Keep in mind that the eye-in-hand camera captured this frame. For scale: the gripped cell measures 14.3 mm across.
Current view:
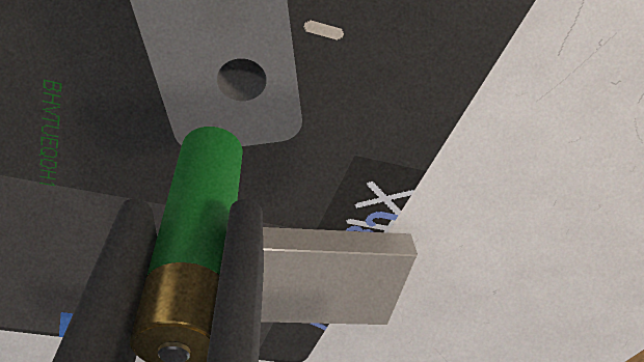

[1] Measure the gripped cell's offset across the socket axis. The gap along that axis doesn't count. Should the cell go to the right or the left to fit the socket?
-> It should go to the right.
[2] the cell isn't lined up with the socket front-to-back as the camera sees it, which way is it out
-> forward, toward the camera
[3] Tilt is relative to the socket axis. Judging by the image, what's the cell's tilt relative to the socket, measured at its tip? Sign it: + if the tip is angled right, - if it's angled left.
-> 3°
